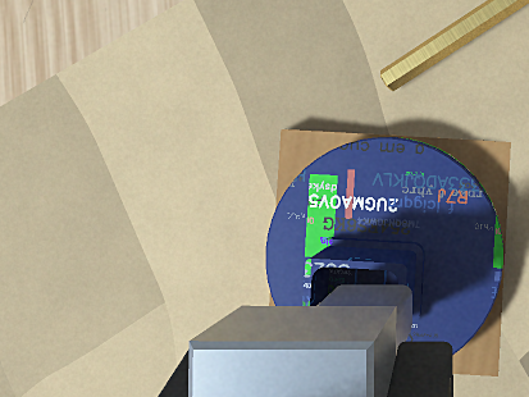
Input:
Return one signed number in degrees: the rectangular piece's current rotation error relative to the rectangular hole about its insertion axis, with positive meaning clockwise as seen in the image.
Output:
-3
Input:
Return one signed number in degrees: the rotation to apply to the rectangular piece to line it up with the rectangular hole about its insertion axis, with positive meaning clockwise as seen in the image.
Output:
3
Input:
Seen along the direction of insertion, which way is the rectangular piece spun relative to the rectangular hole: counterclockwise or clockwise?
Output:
It's spun counterclockwise.
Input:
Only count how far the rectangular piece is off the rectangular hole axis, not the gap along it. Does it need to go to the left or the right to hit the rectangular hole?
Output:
left
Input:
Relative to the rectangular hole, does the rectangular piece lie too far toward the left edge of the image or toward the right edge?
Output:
It lies too far toward the right edge.
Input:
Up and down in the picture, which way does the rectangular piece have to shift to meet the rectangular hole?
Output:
Up
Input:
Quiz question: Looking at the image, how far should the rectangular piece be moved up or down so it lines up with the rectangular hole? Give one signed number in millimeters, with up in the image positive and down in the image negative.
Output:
+1.8 mm
